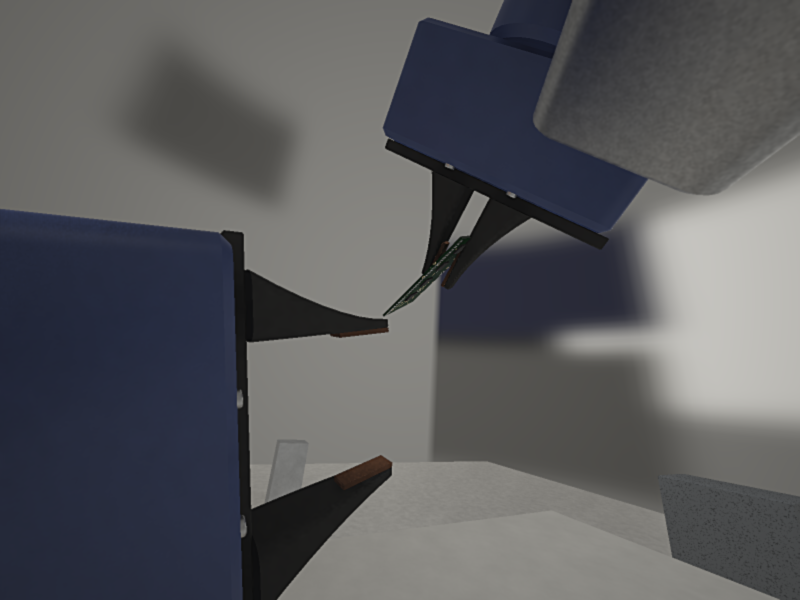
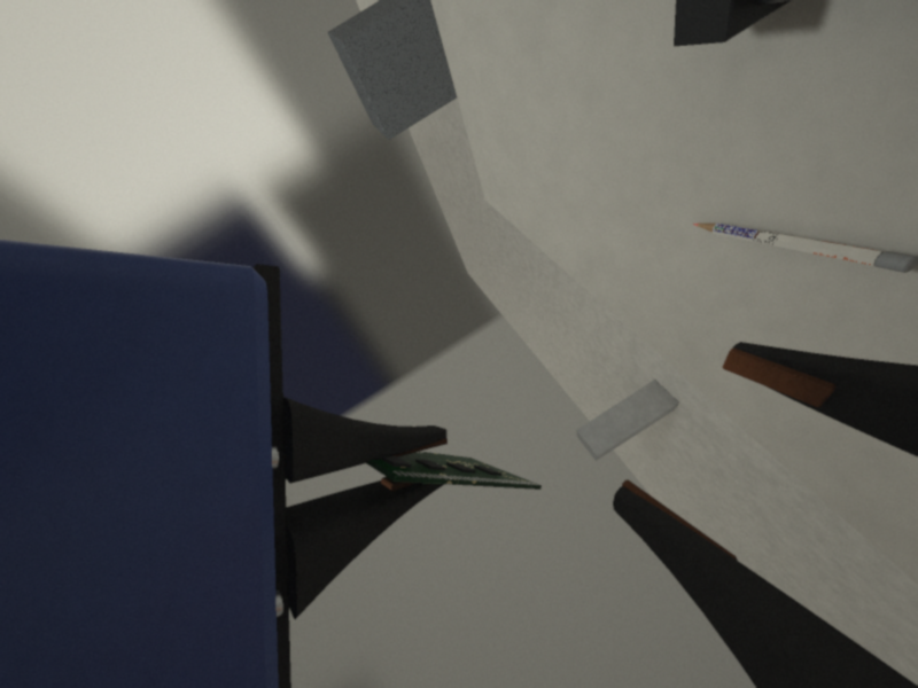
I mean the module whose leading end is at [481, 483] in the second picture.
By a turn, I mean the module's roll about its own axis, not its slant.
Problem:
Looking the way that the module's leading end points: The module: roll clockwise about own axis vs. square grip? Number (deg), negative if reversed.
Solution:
-19
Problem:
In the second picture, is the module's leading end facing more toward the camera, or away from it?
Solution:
toward
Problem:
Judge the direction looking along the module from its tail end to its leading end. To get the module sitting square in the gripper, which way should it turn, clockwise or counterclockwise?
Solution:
clockwise
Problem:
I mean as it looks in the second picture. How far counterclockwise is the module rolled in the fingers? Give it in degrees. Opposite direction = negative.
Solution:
-19
